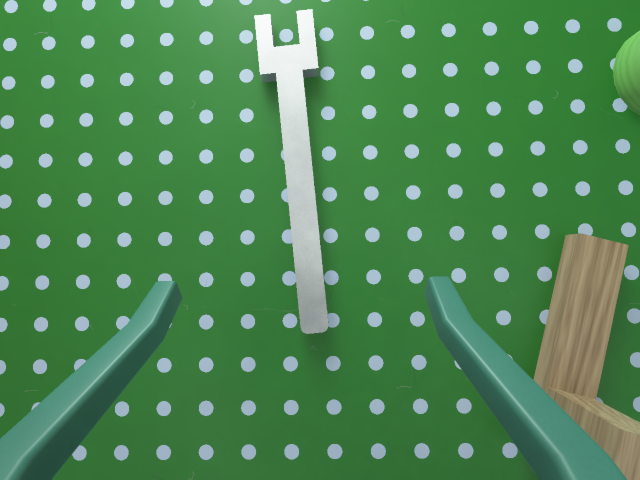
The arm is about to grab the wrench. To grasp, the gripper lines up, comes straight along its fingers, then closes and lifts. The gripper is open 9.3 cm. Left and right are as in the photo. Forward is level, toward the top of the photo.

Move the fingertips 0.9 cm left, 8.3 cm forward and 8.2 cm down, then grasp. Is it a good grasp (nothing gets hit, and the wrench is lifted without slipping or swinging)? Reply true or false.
true
